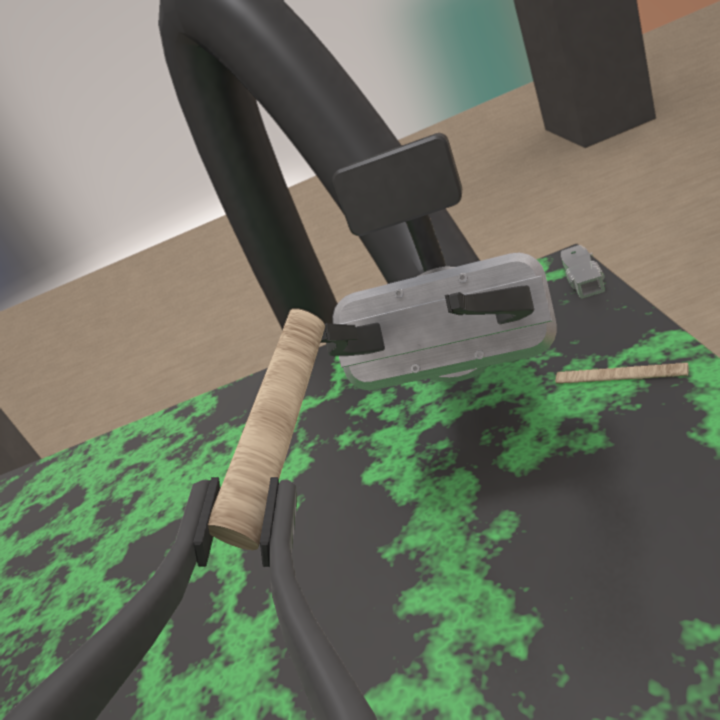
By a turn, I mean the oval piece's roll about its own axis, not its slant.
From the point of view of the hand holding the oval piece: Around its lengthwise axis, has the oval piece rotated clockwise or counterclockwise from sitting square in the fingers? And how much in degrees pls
Clockwise, 27°
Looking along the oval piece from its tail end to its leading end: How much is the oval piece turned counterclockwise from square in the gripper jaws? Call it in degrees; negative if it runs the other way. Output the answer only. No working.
-27
